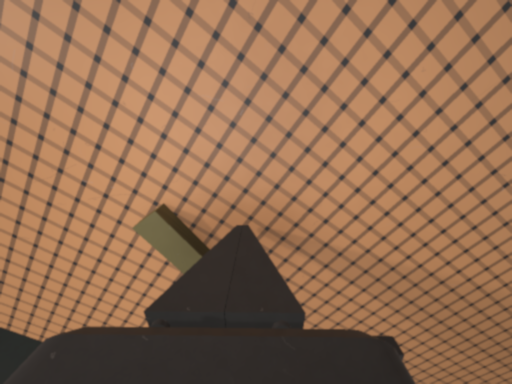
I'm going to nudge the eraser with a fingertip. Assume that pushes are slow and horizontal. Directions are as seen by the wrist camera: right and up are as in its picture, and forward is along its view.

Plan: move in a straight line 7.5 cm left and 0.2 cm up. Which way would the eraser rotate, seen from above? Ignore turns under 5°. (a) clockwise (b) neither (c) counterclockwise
c

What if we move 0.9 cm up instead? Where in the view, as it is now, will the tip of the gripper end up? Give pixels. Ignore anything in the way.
[242, 213]
